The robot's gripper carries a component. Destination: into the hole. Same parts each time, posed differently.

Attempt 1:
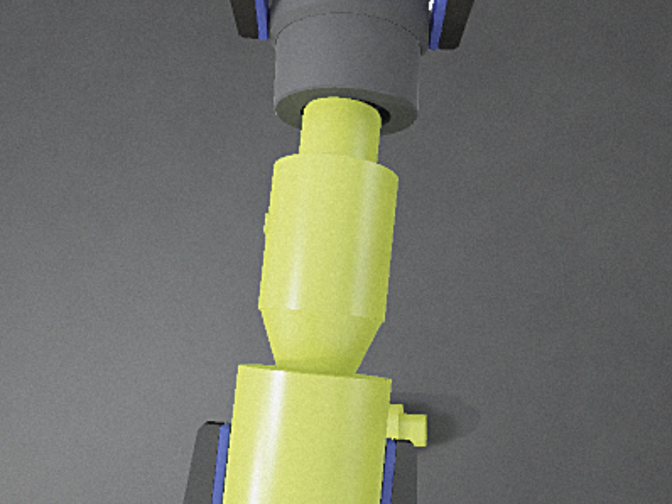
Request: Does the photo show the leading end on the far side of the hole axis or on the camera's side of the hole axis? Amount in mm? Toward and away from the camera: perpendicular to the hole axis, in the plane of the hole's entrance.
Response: camera's side, 3 mm

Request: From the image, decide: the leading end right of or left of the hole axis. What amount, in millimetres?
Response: left, 1 mm

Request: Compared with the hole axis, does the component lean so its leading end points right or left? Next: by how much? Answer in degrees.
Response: right, 3°
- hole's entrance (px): (345, 115)
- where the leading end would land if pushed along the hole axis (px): (343, 110)
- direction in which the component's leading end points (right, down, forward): [0.10, -0.99, 0.08]

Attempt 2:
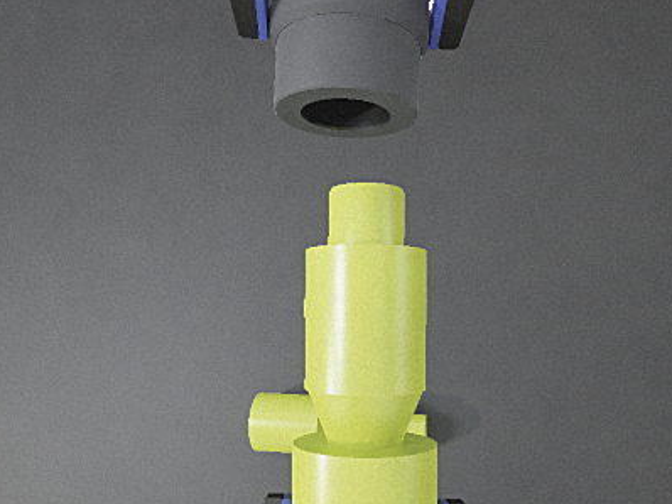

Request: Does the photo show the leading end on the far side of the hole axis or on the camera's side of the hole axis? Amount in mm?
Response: far side, 2 mm

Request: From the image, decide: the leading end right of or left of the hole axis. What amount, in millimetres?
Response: right, 5 mm

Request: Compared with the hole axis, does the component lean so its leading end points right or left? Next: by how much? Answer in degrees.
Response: left, 2°
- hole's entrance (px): (345, 115)
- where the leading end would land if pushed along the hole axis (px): (369, 119)
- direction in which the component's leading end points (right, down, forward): [0.01, -1.00, 0.02]
